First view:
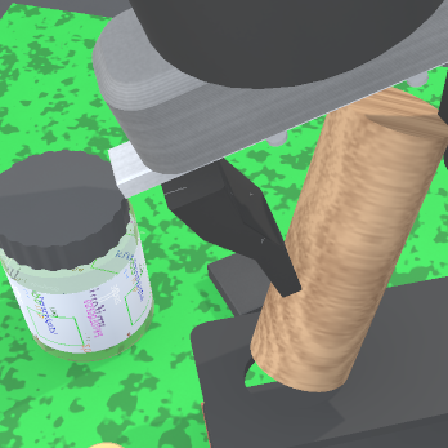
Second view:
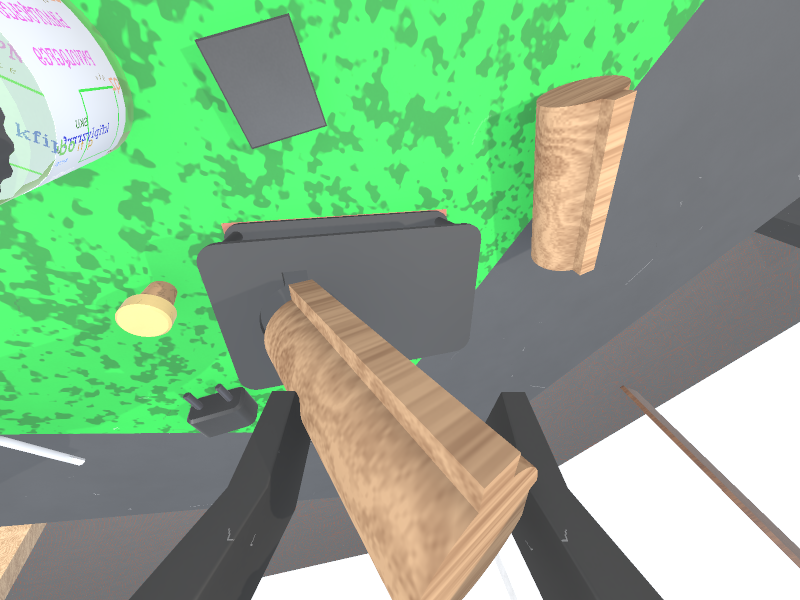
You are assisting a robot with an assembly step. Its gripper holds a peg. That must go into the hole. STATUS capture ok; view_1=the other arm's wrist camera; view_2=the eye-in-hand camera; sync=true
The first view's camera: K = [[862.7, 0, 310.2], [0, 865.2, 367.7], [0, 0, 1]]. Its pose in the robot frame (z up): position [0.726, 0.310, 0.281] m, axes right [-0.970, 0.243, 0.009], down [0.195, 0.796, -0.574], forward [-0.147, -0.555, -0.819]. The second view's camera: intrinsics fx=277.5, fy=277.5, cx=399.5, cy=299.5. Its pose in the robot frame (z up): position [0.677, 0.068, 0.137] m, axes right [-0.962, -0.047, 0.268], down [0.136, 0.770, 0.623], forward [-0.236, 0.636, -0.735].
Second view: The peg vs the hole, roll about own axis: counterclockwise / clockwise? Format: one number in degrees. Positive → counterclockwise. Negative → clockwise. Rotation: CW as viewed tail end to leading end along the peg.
-1
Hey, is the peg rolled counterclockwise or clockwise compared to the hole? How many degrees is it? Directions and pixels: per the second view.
Clockwise, 1°
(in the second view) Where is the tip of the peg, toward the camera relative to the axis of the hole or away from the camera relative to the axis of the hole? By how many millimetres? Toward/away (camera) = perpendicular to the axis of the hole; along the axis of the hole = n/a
Away, 1.2 mm
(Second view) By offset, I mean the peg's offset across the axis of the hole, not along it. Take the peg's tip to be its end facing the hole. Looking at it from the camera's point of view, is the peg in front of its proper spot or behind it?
behind
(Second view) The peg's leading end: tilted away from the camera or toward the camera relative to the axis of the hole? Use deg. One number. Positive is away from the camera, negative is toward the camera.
4
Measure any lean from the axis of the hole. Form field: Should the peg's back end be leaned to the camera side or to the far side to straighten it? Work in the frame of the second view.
The back end should be leaned 4° to the far side.
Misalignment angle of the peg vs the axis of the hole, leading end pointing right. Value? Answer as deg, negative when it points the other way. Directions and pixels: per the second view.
-20
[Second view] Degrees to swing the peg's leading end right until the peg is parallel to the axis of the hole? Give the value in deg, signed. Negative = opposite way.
20
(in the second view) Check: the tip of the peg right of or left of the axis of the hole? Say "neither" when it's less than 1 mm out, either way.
Right
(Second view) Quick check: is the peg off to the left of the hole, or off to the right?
It's off to the right.
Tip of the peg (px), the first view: (300,357)
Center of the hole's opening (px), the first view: (294,372)
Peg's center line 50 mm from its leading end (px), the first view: (350,225)
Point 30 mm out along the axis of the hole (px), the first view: (289,300)
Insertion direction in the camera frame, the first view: [0.05, 0.74, 0.67]
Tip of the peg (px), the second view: (309,332)
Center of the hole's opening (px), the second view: (304,320)
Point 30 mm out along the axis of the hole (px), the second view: (301,366)
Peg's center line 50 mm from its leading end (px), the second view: (374,413)
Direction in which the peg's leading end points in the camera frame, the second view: [-0.59, -0.36, 0.72]
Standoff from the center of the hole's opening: 7.3 mm
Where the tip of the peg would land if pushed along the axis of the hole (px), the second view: (309,323)
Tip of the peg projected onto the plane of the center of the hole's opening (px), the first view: (301,374)
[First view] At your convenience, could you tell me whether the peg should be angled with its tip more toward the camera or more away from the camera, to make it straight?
Away
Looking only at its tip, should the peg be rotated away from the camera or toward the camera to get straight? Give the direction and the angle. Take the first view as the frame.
Away from the camera, 4°
